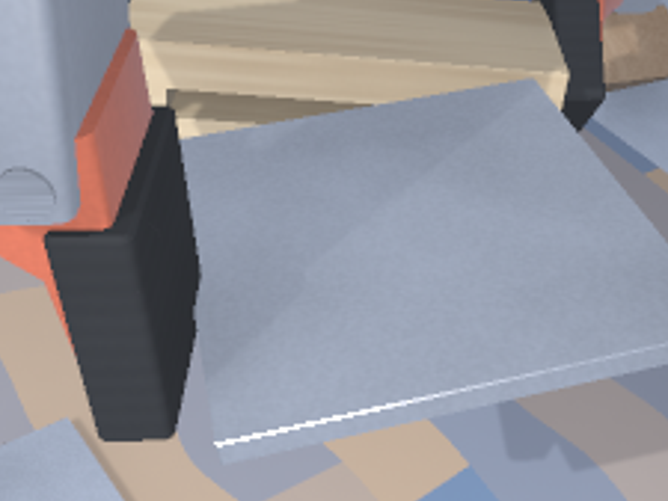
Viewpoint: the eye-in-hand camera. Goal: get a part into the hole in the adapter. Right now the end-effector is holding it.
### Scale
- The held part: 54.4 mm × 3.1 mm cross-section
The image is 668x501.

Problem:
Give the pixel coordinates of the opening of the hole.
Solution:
(352, 117)
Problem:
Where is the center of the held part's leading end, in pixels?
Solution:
(355, 117)
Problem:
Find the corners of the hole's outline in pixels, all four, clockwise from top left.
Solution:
(165, 88), (535, 116), (530, 144), (167, 117)
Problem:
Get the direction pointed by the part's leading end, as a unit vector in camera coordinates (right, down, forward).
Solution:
[-0.26, -0.64, 0.73]
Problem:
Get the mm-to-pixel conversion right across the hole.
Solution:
6.6
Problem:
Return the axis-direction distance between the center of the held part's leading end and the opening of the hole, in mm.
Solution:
6.3
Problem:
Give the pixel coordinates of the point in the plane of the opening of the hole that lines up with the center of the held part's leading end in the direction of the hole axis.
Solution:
(356, 98)
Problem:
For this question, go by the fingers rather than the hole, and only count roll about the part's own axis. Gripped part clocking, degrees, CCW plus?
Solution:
+3°
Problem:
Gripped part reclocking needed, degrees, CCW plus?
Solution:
-3°
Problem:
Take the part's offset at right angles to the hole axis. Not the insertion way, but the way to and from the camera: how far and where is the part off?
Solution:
3.1 mm too close to the camera
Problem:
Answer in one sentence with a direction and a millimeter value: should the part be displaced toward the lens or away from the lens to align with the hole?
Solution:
It should be displaced 3.1 mm away from the lens.
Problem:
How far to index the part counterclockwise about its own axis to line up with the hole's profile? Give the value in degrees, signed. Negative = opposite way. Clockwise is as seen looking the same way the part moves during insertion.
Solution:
-9
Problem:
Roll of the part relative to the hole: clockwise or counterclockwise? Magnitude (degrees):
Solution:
9° counterclockwise
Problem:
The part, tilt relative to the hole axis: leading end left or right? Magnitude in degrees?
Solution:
13° left
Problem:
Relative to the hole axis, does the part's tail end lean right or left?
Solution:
Right
